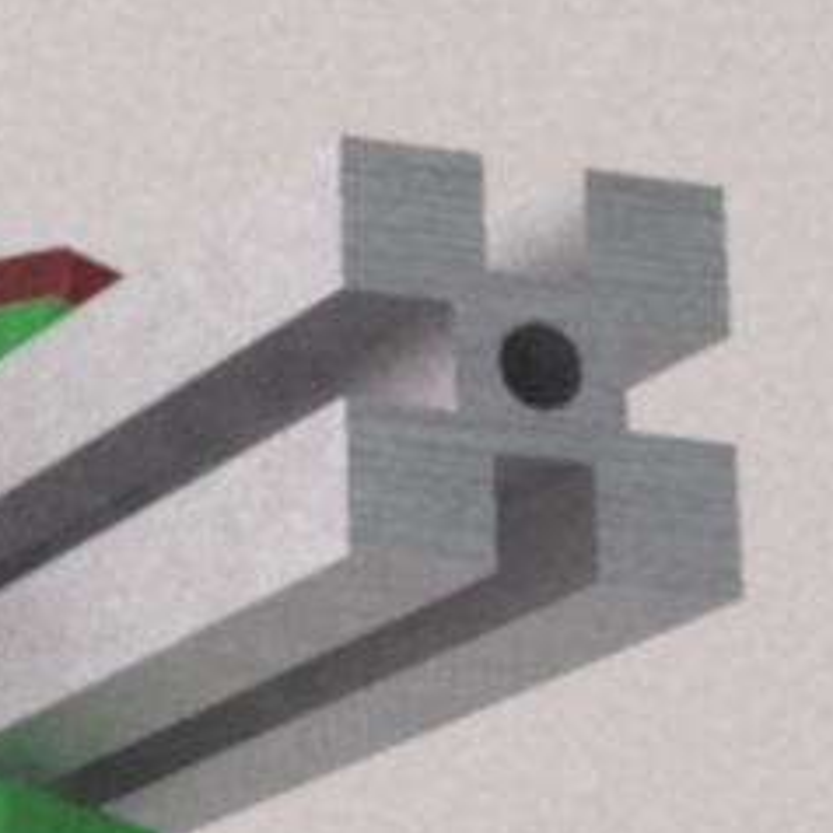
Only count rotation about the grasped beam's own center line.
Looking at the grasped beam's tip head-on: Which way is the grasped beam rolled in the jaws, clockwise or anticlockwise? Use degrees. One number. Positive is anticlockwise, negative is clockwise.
+6

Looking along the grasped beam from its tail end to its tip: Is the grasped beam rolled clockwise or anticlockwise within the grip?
clockwise
